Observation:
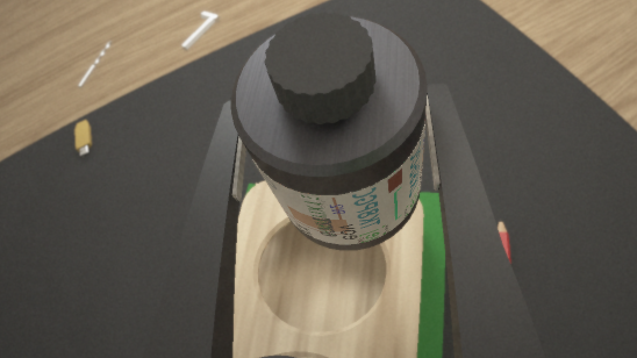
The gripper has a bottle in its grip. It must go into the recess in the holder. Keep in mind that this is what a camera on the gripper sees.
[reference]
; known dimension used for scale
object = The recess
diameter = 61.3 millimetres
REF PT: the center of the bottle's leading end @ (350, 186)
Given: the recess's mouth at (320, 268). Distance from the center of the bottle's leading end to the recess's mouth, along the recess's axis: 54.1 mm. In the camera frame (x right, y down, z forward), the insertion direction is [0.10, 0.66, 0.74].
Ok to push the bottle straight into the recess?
No. Tilt the bottle's back end 5° to the far side, pivoting on its lower end. Move the bottle 23 mm left and 7 mm to the near side. Then guide it straight in.
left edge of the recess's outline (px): (258, 286)
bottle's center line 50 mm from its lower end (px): (332, 111)
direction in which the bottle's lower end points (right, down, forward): [0.10, 0.60, 0.80]
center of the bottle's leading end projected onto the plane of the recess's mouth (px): (362, 241)
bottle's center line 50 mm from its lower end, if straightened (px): (333, 99)
